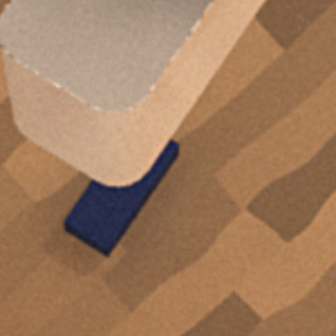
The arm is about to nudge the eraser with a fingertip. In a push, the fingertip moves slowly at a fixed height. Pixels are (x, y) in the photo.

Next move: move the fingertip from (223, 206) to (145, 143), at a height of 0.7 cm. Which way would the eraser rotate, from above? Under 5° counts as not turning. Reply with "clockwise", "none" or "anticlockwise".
anticlockwise

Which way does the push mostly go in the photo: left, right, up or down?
left
